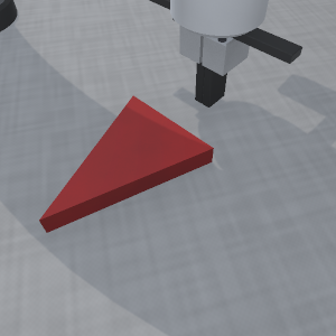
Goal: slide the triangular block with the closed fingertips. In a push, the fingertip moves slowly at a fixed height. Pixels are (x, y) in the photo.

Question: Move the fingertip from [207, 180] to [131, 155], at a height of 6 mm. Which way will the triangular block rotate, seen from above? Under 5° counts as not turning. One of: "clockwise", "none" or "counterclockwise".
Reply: counterclockwise
